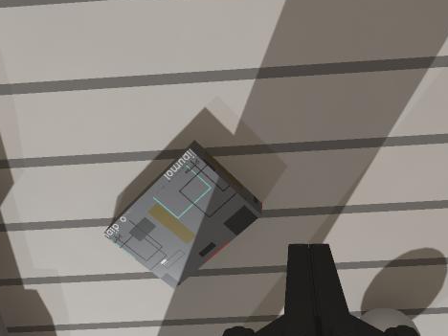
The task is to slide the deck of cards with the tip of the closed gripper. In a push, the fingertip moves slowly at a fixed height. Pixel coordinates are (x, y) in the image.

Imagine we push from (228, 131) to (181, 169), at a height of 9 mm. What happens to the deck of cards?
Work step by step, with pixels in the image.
In the image, it goes mostly left.
The center of mass is at (183, 218).
The push's line passes above the center of mass.
Pushing left, above the center of mass, turns it counterclockwise.
Answer: It slides, and turns counterclockwise by about 20° (seen from above).
